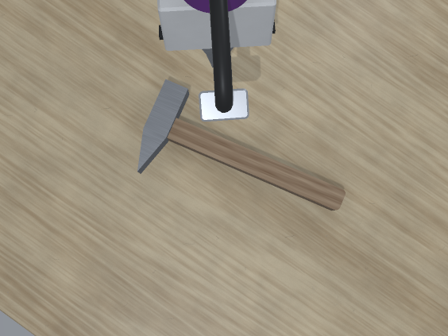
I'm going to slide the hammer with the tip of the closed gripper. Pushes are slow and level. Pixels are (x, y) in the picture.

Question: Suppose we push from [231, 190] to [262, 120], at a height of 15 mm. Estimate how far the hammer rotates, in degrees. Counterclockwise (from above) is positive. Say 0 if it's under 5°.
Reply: 35
